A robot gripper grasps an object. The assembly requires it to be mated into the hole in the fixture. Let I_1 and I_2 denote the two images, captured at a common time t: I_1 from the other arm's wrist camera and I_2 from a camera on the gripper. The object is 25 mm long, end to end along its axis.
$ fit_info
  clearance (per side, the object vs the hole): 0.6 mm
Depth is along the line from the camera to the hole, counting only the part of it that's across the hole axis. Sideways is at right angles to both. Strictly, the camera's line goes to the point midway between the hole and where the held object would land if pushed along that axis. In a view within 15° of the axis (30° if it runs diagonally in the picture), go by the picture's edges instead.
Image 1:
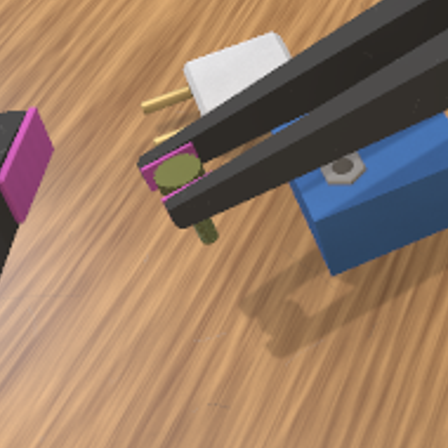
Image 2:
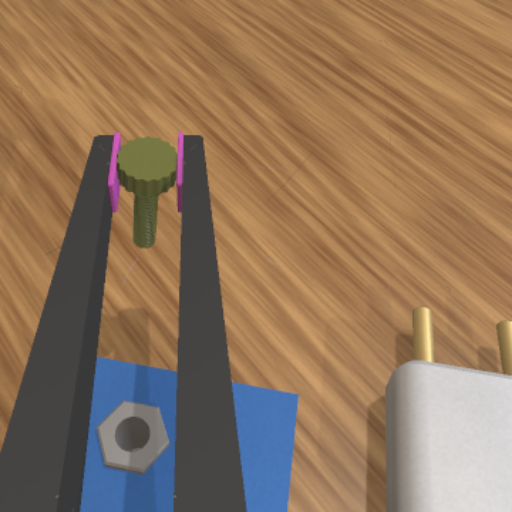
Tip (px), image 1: (210, 238)
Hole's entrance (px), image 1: (342, 166)
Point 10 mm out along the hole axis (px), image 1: (336, 141)
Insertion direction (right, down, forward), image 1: [0.09, 0.66, 0.74]
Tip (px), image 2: (144, 240)
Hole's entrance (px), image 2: (132, 434)
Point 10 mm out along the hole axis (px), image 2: (127, 409)
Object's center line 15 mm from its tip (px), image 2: (146, 194)
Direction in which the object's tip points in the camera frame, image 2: [-0.09, 0.69, 0.72]
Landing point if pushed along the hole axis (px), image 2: (144, 245)
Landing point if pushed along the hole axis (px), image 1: (212, 242)
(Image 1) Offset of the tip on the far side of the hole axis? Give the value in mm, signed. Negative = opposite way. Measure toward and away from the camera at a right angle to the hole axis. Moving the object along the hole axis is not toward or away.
-10.6
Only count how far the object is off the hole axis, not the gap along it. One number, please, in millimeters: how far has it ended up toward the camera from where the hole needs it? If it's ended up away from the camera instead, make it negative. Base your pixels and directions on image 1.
+10.6 mm
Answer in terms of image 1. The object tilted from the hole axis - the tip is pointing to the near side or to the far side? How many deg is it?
5 degrees to the near side
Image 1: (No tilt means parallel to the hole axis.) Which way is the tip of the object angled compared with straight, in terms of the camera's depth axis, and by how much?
Toward the camera, 5°
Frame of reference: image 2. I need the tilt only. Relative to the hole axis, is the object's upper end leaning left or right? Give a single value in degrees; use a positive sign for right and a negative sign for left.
5
